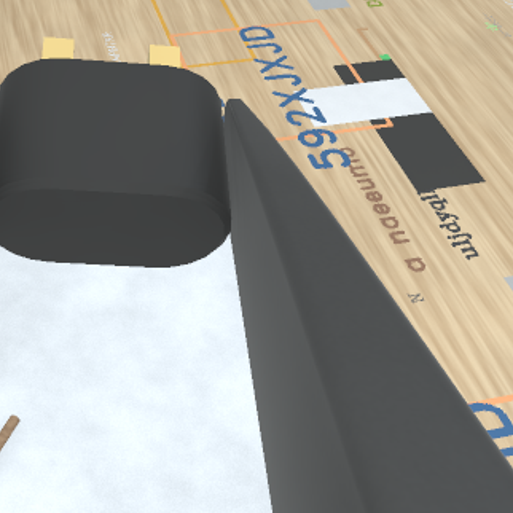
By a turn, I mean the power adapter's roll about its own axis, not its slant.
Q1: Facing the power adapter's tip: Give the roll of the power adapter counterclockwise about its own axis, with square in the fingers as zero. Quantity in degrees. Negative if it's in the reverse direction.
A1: +3.2
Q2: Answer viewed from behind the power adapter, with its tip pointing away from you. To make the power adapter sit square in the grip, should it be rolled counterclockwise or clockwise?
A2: counterclockwise
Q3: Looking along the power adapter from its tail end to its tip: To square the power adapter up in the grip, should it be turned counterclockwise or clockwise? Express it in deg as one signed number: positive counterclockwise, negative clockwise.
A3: +3.2
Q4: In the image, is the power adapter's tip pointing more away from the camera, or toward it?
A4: away
